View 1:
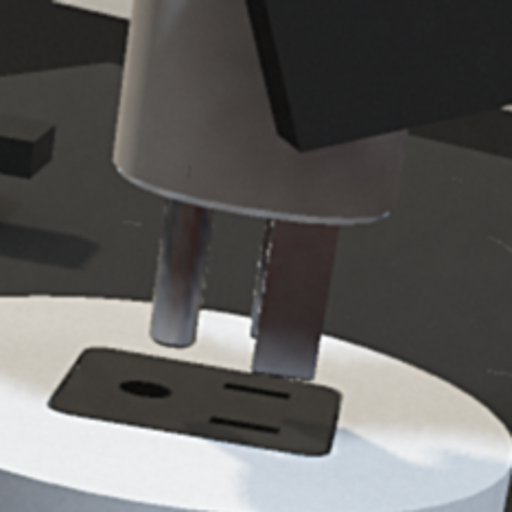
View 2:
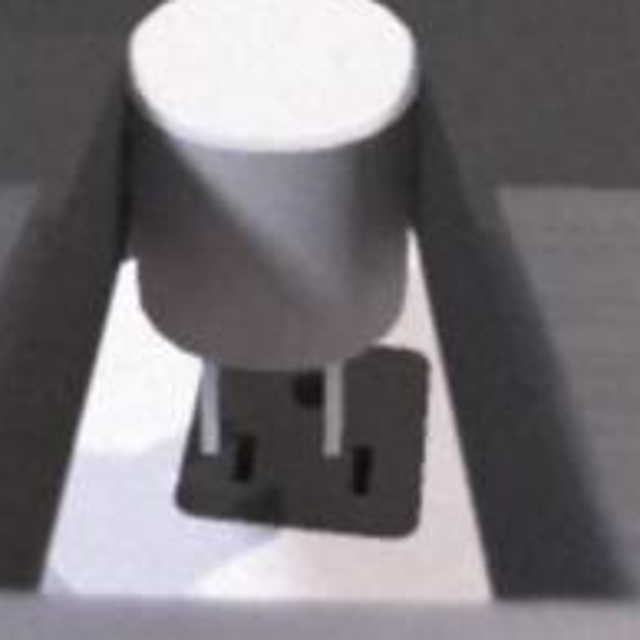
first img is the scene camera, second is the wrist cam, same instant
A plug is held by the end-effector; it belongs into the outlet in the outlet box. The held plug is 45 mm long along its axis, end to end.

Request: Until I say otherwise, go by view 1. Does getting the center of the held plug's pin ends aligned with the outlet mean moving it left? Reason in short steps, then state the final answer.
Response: Bottom at (230, 351), outlet at (202, 399)
Gap along the axis ≈ 6.6 mm
Pushed straight in, it lands at (220, 413)
Its miss has a component of 20.8 px right
Scale that way ≈ 9.81 px/mm
Offset = 20.8 / 9.81 = 2.1 mm
=> Yes

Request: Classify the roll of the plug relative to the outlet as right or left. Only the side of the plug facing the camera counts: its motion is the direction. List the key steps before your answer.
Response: Across its bottom, its midline runs from (148, 339) to (310, 362)
Matched to the outlet, that would run from (149, 337) to (310, 365)
So it's rolled about 7° right
=> Right

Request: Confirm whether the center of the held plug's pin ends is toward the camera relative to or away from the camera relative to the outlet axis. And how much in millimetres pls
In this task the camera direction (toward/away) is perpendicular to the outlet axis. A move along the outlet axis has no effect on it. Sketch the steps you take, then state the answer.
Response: View 1: bottom at (230, 351), outlet at (202, 399)
View 2: bottom at (271, 398), outlet at (307, 428)
Let g be the gap along the axis, d the offset away from view 1's camera, and s the offset to the right in view 1
s ≈ 2.1 mm
In view 1 it looks 5.2 mm out along the axis: 0.96 g + 0.29 d = 5.2
In view 2 it looks -3.8 mm across the axis (right is positive): 1.0 d - 0.02 s = -3.8
Solving: g = 6.6 mm, d = -3.8 mm
=> Toward, 3.8 mm

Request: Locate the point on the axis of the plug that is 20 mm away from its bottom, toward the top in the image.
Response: (258, 156)

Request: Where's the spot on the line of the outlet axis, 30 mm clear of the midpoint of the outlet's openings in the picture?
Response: (243, 111)

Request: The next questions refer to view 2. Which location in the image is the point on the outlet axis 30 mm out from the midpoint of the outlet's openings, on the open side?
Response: (309, 219)

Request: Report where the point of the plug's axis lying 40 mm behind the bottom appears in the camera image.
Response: (271, 99)

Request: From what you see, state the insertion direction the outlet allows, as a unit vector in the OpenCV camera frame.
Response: [0.02, 0.85, 0.52]

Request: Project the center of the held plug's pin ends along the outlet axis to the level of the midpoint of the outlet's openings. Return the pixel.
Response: (272, 441)
